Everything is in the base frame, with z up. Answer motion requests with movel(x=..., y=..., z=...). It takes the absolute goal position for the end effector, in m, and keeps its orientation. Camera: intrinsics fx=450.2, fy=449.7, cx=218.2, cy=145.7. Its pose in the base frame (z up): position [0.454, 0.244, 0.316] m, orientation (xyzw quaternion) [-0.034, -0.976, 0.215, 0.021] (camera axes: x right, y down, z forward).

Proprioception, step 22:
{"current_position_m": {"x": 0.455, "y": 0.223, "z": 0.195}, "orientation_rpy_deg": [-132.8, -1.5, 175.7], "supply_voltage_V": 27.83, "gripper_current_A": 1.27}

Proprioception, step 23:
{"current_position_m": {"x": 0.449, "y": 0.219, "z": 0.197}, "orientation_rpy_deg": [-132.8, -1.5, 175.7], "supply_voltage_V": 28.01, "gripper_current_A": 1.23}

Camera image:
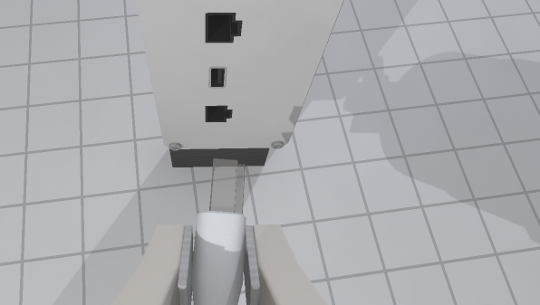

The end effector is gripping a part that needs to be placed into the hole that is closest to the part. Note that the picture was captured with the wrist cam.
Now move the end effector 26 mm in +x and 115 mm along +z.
movel(x=0.475, y=0.219, z=0.312)

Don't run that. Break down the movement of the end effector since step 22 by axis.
{"x": -0.006, "y": -0.004, "z": 0.002}
